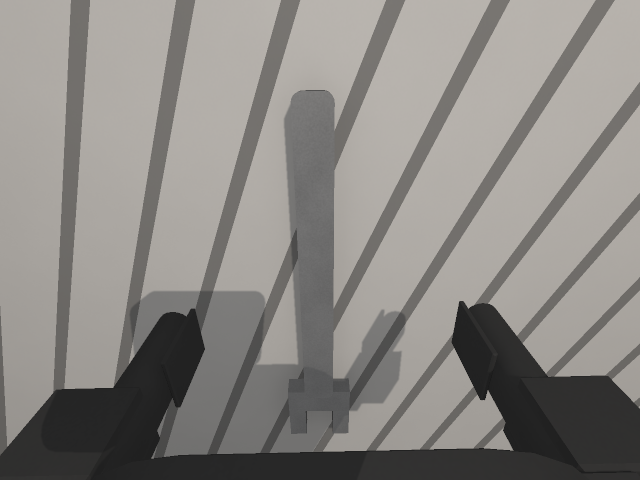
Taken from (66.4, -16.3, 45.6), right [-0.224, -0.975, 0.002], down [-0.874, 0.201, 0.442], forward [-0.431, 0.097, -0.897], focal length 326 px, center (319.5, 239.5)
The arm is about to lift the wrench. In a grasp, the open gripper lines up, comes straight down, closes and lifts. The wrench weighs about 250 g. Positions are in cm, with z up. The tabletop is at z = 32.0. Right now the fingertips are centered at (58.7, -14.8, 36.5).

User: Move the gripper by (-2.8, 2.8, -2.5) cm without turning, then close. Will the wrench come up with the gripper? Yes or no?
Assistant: No
